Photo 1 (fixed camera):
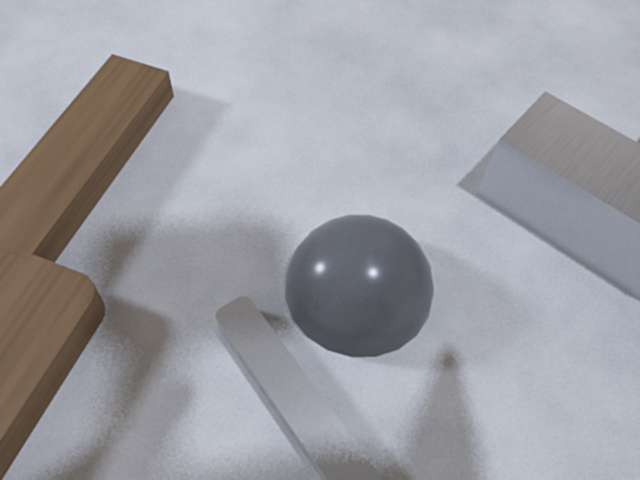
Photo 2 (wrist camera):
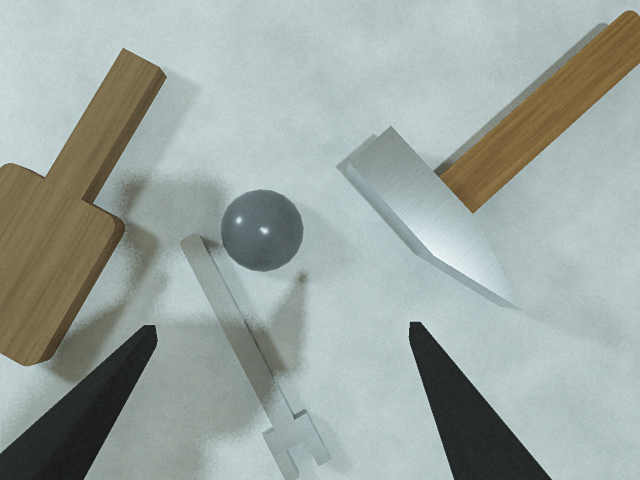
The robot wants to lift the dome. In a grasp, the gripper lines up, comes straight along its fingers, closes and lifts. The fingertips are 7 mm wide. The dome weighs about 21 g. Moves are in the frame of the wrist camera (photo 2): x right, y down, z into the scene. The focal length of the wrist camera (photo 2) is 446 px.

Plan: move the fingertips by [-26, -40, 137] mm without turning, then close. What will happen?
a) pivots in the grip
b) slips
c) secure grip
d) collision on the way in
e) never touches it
b
